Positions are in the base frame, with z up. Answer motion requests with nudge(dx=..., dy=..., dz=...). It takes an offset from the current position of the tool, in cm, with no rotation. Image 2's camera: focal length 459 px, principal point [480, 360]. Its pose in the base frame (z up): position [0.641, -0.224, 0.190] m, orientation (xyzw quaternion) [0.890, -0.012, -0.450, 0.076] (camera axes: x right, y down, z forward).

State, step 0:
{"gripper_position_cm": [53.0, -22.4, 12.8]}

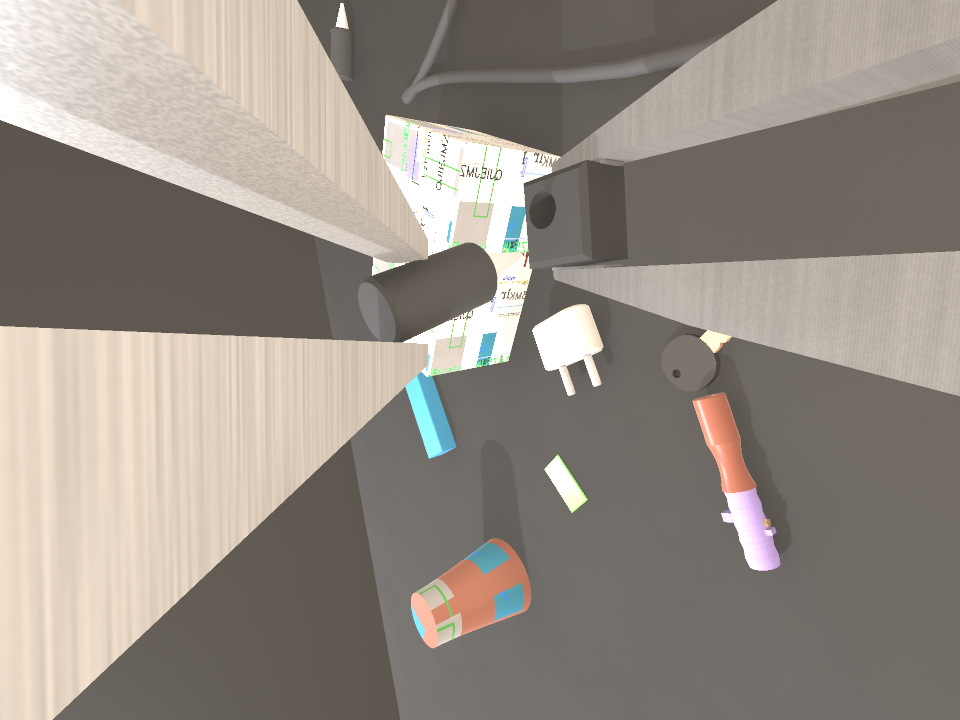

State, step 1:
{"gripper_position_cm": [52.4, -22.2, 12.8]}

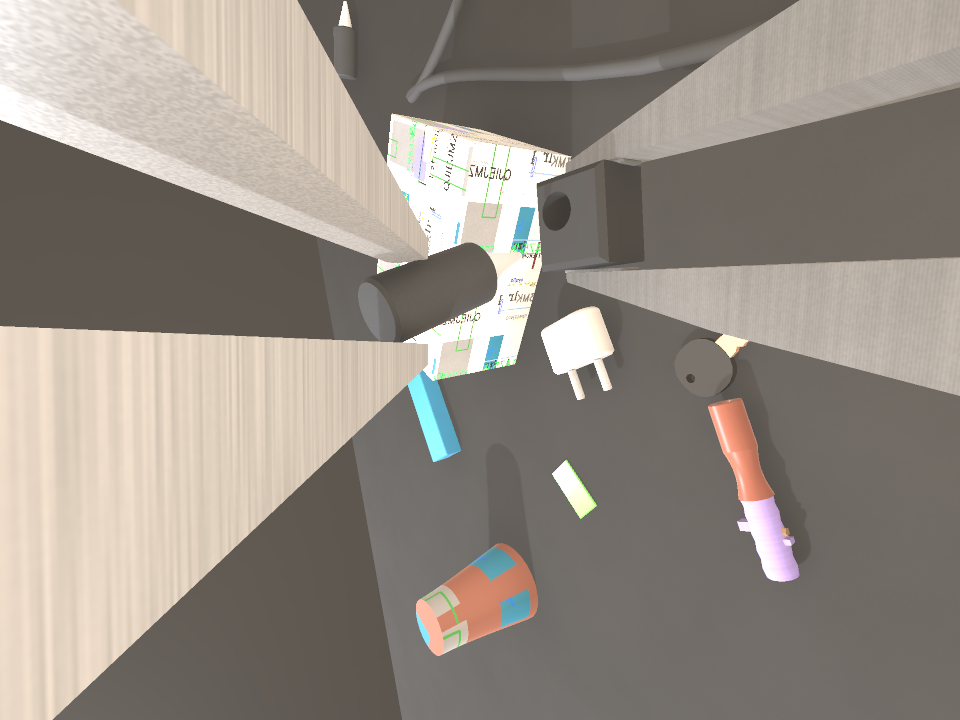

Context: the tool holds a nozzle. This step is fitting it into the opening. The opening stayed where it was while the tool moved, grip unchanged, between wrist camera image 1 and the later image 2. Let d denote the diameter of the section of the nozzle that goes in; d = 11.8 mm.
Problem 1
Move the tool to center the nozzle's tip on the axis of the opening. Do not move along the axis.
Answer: nudge(dx=0.7, dy=1.4, dz=0.0)

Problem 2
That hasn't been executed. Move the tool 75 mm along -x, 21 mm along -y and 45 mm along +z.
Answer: nudge(dx=-7.5, dy=-2.1, dz=4.5)
